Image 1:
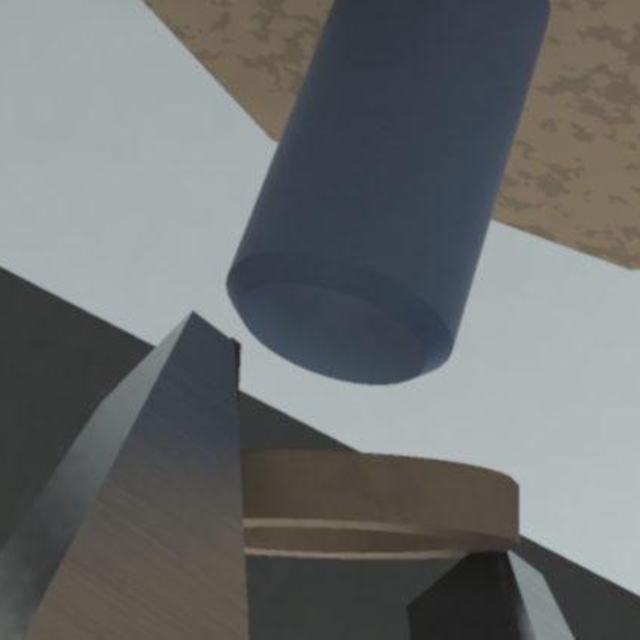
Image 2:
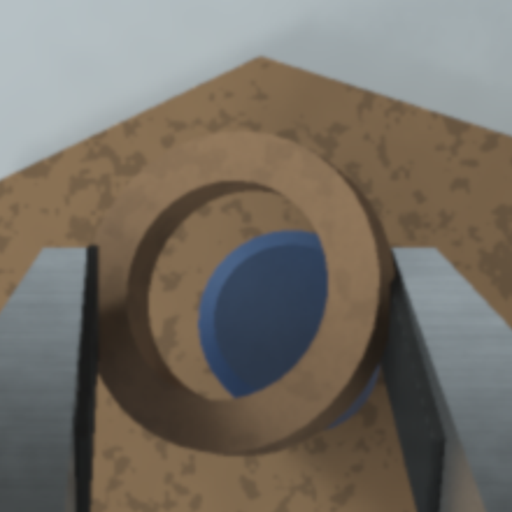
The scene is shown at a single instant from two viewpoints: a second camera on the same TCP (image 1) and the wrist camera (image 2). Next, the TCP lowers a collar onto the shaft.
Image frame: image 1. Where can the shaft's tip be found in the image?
(331, 336)
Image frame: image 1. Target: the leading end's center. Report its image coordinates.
(323, 479)
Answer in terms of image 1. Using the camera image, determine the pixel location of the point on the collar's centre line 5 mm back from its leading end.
(321, 536)
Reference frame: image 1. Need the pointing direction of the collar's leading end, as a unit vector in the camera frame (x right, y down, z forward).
[0.03, -0.96, 0.29]
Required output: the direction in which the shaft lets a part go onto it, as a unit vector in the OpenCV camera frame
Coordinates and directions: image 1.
[0.30, -0.82, 0.49]
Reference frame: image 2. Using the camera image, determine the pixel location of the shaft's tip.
(290, 320)
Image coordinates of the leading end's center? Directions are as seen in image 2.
(245, 296)
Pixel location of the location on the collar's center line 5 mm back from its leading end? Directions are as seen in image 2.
(225, 288)
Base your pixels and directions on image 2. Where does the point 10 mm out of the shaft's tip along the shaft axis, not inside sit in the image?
(287, 310)
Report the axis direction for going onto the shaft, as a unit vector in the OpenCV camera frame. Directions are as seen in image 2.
[0.13, 0.24, 0.96]
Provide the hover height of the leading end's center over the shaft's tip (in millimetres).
12 mm
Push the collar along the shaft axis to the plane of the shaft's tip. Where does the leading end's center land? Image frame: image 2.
(251, 309)
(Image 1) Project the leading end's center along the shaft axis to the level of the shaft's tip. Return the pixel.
(361, 363)
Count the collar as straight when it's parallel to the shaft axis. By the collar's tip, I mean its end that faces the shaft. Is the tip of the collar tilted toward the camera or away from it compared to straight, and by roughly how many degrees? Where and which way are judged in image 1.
Toward the camera, 12°
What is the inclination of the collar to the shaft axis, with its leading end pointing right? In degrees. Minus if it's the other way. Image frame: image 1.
-17
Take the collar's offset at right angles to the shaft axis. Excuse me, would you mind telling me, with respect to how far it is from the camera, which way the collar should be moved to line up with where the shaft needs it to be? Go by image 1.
Nearer the camera
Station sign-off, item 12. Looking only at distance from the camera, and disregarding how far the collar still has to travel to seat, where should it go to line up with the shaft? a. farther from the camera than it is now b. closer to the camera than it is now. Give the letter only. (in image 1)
b
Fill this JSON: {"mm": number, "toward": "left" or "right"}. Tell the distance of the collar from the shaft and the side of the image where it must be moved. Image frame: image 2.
{"mm": 4, "toward": "right"}
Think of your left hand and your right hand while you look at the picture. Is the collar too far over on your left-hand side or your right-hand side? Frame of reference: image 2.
It's too far over on the left-hand side.
